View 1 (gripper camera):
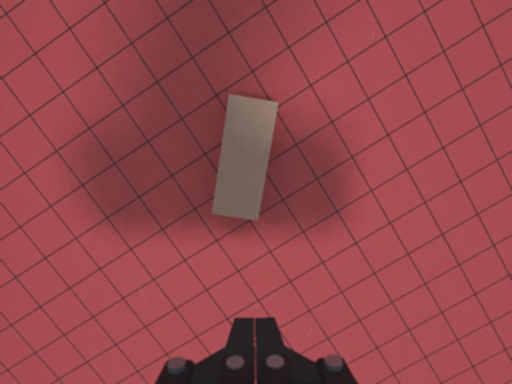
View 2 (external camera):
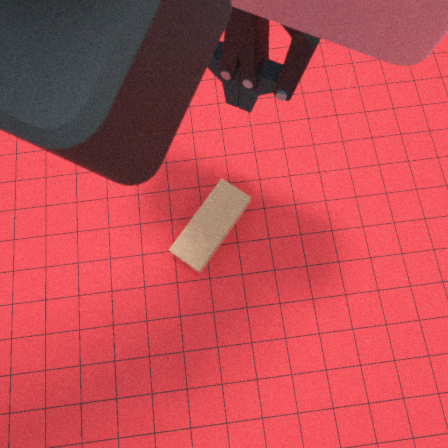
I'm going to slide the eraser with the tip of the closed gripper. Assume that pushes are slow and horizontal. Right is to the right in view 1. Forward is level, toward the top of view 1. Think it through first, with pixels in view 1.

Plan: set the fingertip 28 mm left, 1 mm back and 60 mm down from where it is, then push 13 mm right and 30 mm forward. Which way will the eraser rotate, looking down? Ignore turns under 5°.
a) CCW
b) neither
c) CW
Center of mass: (244, 158)
Path: (200, 262) to (224, 204)
The line of the push goes through the center of mass.
That leaves almost no lever to turn it.
Answer: b
